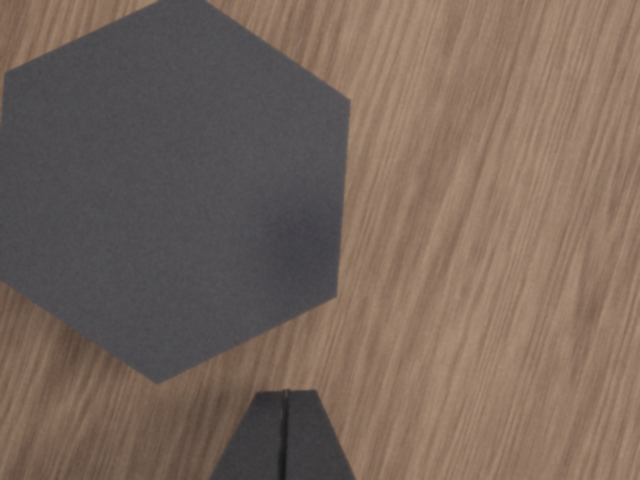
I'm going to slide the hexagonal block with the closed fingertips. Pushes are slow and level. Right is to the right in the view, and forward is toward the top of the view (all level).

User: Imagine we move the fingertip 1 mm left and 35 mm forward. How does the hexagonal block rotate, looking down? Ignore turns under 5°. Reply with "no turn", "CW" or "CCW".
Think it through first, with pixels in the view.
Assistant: The push goes from (287, 405) to (284, 256).
In the view, it goes mostly up.
The center of mass is at (189, 192).
The push's line passes right of the center of mass.
Pushing up, right of the center of mass, turns it counterclockwise.
Answer: CCW

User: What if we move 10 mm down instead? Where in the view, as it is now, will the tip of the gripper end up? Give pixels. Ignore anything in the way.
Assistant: (289, 392)

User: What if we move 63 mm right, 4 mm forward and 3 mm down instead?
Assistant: (541, 382)

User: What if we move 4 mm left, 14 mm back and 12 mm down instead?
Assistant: (274, 444)
